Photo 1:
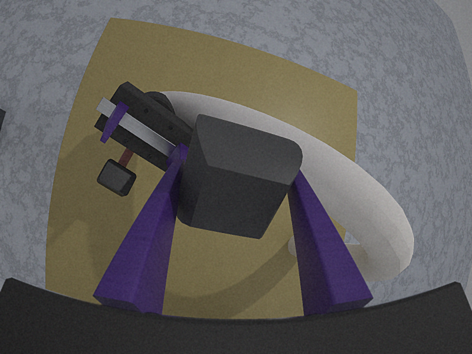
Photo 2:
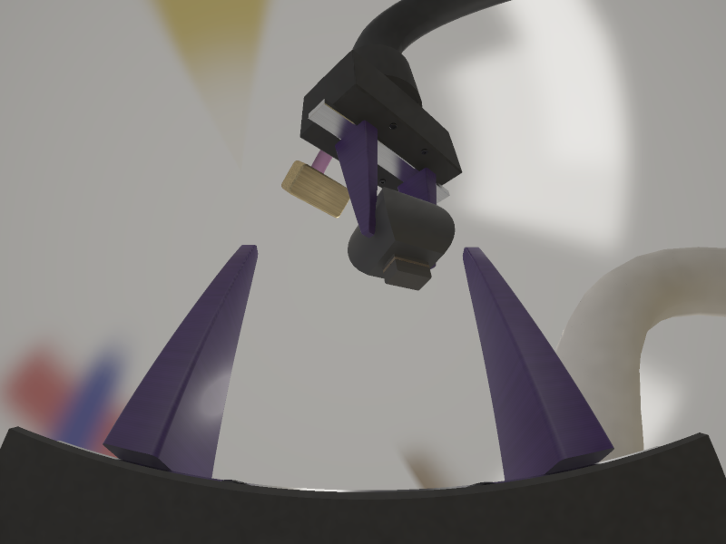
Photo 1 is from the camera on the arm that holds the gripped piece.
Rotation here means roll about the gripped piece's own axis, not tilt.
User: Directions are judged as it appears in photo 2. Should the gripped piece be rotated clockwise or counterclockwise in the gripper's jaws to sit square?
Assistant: clockwise
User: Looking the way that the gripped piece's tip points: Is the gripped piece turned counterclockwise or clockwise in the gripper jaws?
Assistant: clockwise
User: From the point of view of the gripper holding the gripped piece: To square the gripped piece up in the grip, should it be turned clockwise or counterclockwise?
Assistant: counterclockwise
